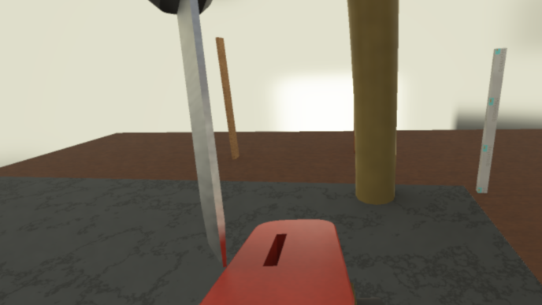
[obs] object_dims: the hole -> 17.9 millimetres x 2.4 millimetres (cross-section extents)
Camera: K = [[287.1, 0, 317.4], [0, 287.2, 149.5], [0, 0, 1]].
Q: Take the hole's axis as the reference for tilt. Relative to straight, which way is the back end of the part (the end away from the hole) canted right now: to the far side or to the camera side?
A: Camera side

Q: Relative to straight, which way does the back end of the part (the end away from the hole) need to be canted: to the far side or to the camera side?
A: Far side

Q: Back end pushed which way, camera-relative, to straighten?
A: Away from the camera.

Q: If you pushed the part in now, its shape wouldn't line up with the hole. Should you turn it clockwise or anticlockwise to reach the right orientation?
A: Turn it clockwise.

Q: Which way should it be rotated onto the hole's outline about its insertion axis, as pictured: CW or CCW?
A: CW

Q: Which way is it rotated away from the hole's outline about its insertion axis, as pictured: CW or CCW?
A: CCW

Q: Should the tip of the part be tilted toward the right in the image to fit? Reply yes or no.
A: no

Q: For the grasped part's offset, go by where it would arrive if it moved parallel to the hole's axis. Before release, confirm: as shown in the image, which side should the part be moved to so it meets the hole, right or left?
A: Right
